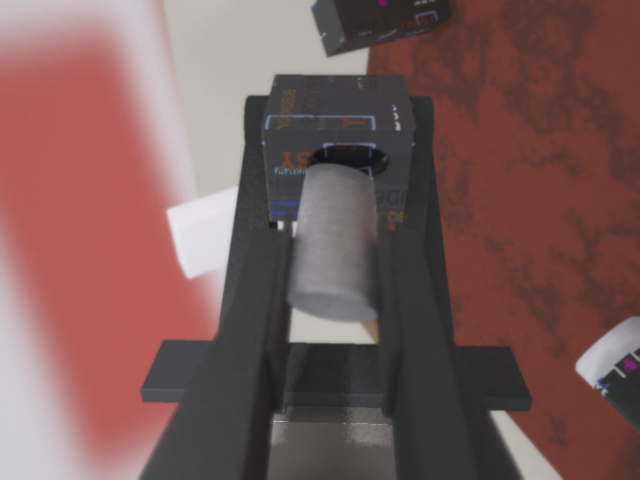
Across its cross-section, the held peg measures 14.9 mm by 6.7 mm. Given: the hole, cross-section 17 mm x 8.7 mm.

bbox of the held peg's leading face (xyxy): [309, 165, 371, 190]
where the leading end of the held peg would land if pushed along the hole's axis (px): (340, 171)

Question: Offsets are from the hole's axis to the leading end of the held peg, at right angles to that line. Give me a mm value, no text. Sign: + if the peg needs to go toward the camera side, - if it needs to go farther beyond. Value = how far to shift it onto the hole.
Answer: 1.7

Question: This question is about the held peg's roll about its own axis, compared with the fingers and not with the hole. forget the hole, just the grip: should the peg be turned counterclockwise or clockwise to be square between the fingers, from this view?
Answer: counterclockwise

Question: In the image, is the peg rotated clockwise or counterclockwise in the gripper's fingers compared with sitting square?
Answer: clockwise
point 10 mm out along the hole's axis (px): (349, 190)
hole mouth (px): (349, 164)
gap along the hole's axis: 2.7 mm

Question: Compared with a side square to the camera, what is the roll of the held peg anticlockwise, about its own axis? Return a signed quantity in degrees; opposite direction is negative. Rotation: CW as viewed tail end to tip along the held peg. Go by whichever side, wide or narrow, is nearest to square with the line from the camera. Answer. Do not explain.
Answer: -11

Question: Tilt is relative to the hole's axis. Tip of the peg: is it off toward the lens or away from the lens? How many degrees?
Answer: Away from the lens, 4°

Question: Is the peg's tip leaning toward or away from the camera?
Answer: It's leaning away from the camera.
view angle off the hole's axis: 31 degrees
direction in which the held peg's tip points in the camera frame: [0.06, -0.58, 0.81]

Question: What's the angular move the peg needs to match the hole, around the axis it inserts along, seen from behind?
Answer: 13 degrees counterclockwise

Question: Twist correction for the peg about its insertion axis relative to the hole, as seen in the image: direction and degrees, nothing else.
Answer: counterclockwise 13°
